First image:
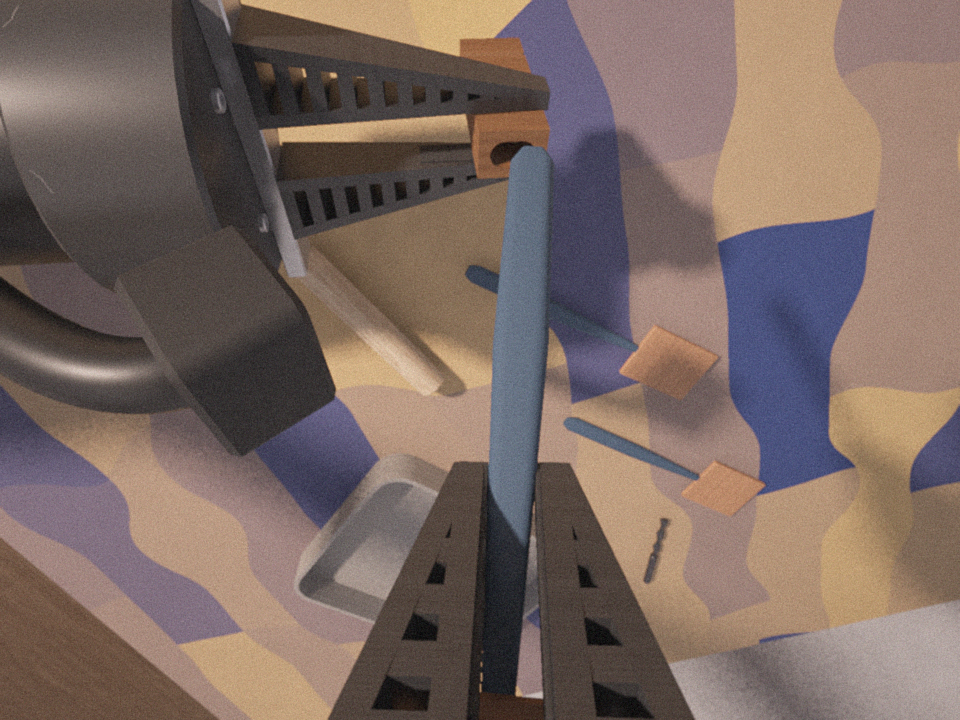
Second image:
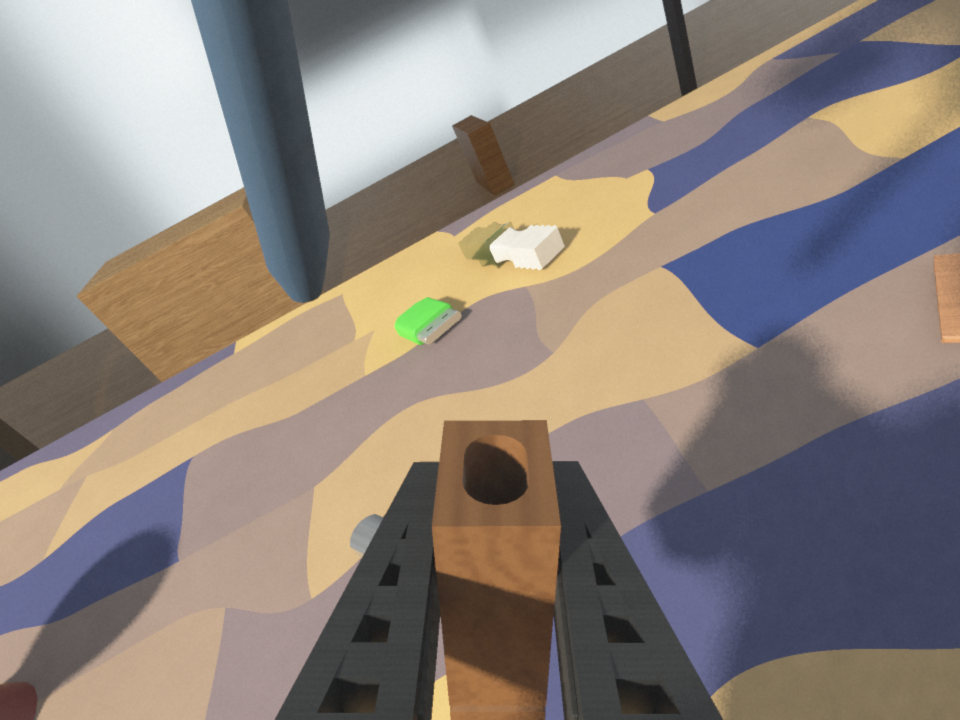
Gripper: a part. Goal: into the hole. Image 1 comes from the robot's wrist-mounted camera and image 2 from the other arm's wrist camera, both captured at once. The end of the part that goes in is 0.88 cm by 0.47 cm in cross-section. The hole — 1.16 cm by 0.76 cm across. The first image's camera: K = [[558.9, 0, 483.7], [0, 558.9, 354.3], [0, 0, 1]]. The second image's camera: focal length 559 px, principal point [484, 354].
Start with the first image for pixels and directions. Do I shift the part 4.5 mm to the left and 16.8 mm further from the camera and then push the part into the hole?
No. Tilt the part's back end 13 degrees to the right, pivoting on its leading end. Turn it 5 degrees clockwise, as seen from its back end. Then make that move, and push it straight in.

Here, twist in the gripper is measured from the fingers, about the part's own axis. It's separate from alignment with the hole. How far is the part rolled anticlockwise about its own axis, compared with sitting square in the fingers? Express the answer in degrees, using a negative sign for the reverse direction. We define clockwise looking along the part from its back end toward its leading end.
0
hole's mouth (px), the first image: [512, 154]
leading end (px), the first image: [533, 152]
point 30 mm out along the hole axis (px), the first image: [534, 236]
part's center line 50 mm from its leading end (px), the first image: [519, 361]
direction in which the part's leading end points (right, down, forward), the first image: [0.09, -0.84, 0.53]
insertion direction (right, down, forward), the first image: [-0.13, -0.81, 0.57]
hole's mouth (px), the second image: [495, 467]
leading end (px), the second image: [307, 285]
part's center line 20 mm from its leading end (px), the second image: [254, 49]
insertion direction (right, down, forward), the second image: [0.02, 0.85, 0.53]
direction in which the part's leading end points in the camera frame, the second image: [-0.04, 0.72, 0.70]
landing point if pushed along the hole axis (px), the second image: [346, 474]
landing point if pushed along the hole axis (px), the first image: [514, 88]

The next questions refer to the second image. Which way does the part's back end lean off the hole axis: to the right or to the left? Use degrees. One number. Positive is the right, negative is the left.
1

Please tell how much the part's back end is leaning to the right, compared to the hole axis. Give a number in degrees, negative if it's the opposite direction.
1
